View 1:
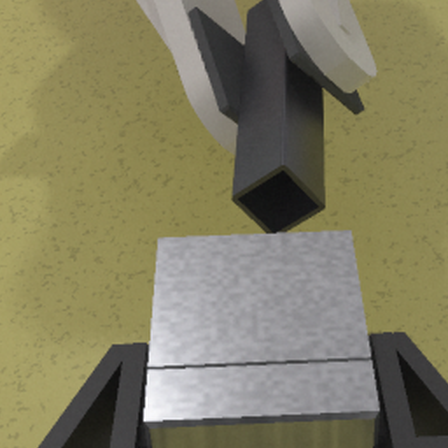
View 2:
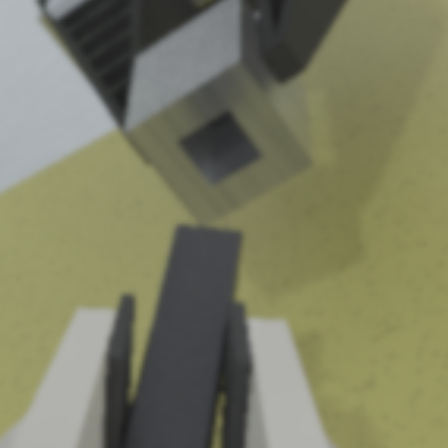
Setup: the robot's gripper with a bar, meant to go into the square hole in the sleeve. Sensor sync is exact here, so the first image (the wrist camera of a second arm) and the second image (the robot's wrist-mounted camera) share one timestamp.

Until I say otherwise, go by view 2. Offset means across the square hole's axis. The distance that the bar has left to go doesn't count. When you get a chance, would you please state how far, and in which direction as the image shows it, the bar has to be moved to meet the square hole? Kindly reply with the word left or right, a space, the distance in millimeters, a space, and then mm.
right 1.6 mm
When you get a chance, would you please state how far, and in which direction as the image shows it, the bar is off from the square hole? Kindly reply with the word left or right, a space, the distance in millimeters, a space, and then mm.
left 1.6 mm
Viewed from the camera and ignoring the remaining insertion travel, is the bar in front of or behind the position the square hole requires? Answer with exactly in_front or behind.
behind
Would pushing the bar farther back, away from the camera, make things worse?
Yes
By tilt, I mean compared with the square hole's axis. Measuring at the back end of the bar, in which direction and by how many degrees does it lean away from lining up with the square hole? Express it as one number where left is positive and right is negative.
+5°
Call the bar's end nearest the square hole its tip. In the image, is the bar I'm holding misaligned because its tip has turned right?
Yes
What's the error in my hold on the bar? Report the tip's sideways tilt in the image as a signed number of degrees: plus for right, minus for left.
5°
